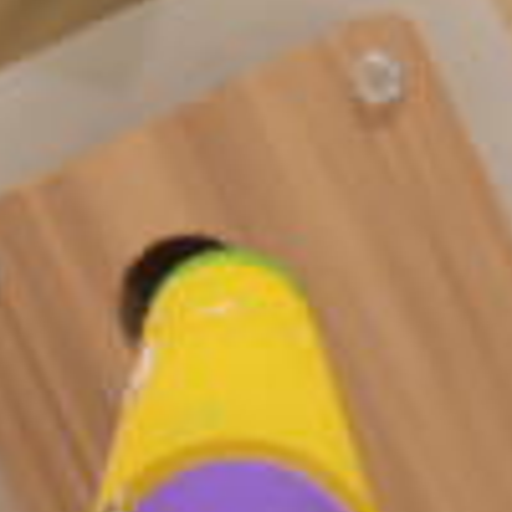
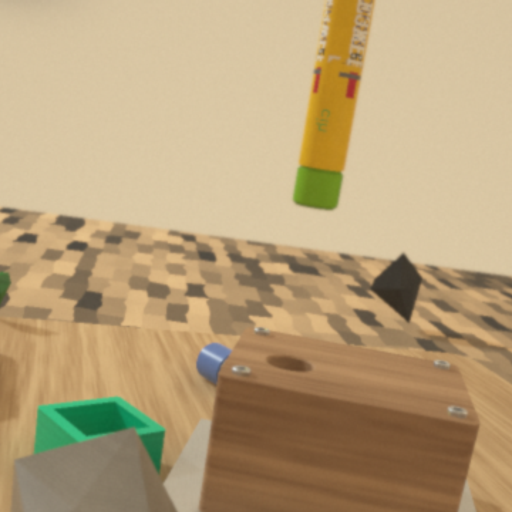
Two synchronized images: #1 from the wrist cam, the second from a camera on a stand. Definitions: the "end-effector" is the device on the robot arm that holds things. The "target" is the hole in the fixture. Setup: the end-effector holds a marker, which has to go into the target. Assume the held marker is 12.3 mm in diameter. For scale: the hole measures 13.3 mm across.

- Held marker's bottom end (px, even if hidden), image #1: (228, 331)
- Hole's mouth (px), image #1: (188, 306)
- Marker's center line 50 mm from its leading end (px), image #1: (231, 450)
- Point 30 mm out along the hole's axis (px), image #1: (183, 348)
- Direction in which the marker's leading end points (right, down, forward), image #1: [-0.04, -0.03, 1.00]
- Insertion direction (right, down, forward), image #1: [-0.04, -0.03, 1.00]
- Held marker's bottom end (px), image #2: (314, 206)
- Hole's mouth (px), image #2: (290, 363)
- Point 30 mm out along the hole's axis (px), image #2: (309, 257)
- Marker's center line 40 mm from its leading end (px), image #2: (341, 50)
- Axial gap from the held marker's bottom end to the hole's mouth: 43 mm
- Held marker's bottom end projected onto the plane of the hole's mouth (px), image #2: (288, 357)
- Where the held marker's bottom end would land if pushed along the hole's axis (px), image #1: (226, 273)
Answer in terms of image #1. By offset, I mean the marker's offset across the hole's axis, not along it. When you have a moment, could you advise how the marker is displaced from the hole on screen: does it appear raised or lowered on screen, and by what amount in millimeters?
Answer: Raised, 3 mm
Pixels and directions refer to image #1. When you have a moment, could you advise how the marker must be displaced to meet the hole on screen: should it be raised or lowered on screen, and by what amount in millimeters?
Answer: Lowered, 3 mm
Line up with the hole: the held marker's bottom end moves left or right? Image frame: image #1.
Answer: Left
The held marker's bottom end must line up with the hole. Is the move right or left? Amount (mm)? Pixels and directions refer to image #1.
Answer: Left, 4 mm
